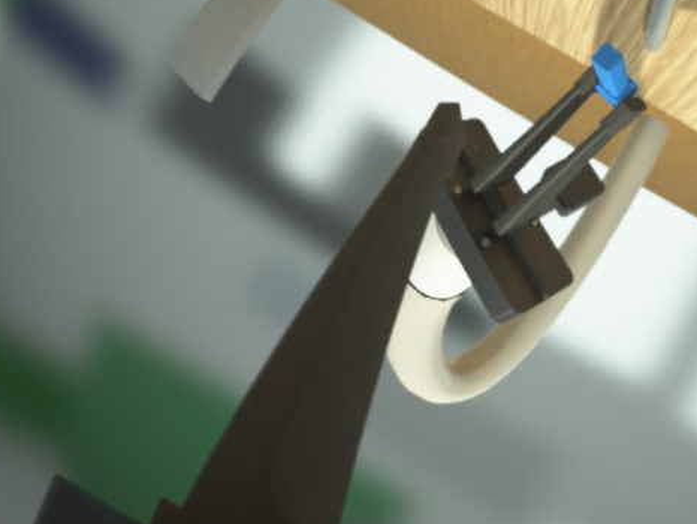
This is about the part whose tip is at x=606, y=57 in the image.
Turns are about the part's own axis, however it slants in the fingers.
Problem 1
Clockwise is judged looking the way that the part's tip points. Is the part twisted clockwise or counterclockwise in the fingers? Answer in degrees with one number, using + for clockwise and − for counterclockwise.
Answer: 14

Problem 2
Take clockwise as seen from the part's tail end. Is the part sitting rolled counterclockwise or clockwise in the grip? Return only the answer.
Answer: clockwise

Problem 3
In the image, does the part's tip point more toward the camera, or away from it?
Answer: toward

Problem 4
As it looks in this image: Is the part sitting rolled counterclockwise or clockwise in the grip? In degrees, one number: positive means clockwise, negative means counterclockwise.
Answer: -14

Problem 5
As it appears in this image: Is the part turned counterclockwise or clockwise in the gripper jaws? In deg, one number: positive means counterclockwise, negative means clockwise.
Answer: 14
